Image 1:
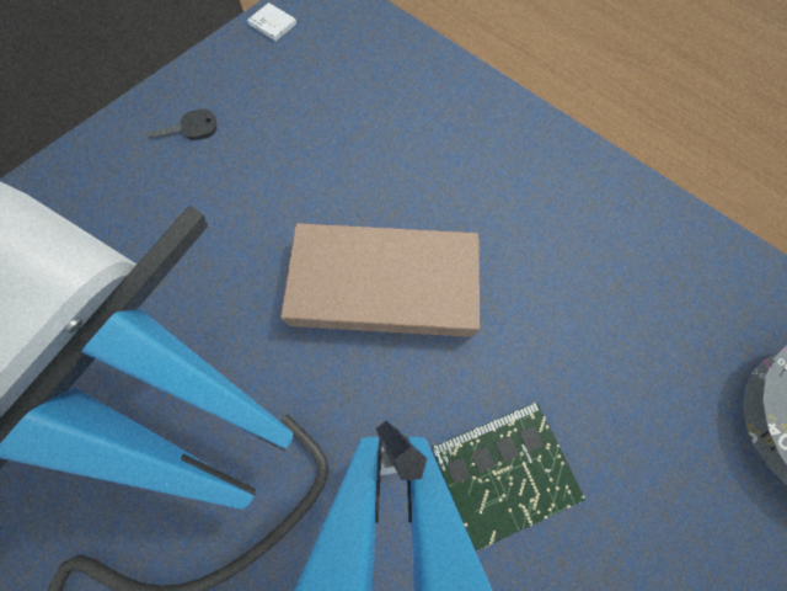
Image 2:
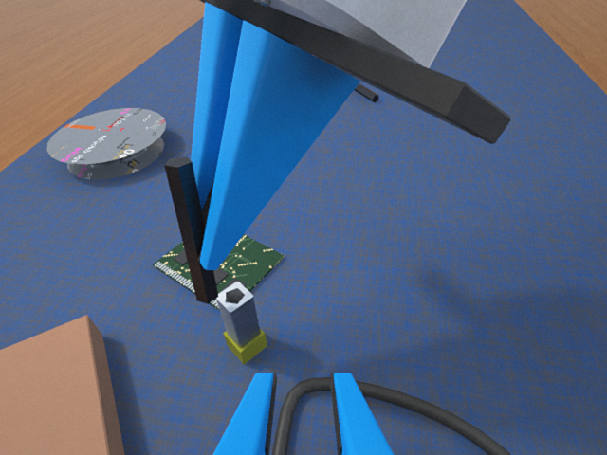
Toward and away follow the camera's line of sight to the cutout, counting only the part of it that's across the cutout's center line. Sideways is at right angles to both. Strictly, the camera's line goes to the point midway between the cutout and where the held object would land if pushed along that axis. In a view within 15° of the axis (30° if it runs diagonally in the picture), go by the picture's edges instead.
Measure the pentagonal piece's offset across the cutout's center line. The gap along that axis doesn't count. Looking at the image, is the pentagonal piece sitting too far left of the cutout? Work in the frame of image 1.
Yes
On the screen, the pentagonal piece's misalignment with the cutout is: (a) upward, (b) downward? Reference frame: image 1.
(a) upward
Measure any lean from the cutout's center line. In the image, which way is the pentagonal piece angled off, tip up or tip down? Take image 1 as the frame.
Tip up
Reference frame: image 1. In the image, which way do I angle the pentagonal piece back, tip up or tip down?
Tip down
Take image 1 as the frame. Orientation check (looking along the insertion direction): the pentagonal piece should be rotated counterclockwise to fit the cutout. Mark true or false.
True
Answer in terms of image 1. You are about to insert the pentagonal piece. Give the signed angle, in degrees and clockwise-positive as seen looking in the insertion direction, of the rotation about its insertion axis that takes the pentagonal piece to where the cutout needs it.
-10°
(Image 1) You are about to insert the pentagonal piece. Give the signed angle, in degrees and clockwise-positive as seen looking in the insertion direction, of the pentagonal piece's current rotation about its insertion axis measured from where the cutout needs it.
+10°
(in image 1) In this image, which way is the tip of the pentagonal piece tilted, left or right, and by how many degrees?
Left, 8 degrees
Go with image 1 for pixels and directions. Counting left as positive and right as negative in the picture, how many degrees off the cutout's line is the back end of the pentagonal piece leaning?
-8°
